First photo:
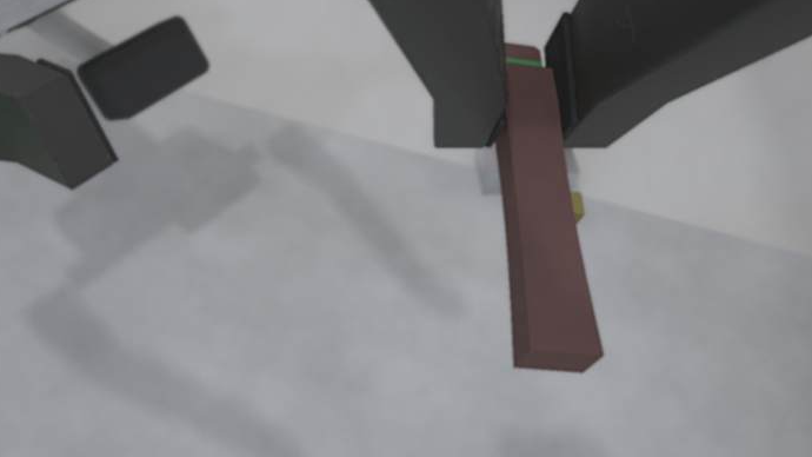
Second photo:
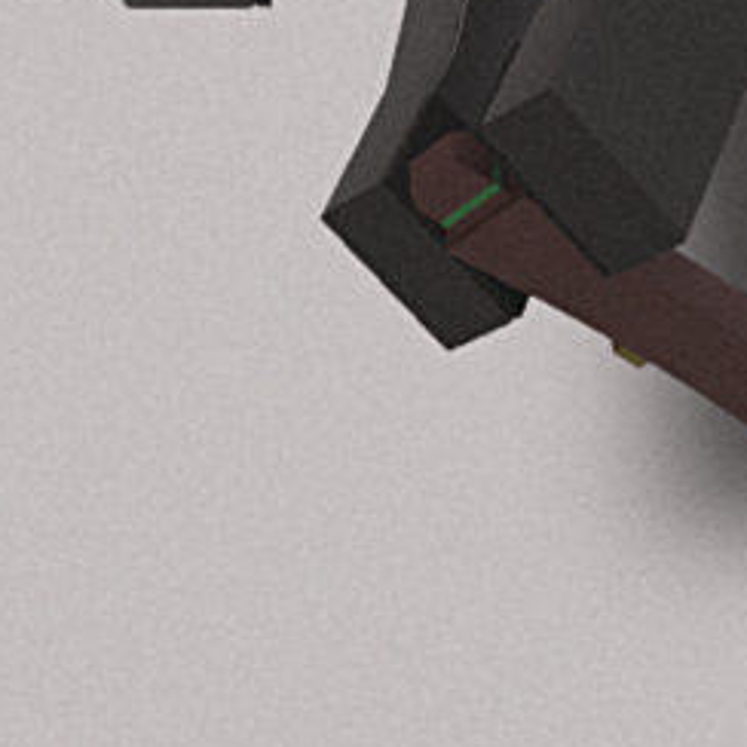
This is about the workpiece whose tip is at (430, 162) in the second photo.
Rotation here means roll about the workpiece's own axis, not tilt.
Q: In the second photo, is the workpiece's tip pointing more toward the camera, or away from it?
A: toward
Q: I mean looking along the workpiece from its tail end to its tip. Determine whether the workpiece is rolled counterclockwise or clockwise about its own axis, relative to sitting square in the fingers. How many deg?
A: clockwise, 9 degrees
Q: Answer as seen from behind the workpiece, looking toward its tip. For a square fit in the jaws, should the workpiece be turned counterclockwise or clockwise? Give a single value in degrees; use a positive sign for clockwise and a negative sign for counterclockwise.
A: -9
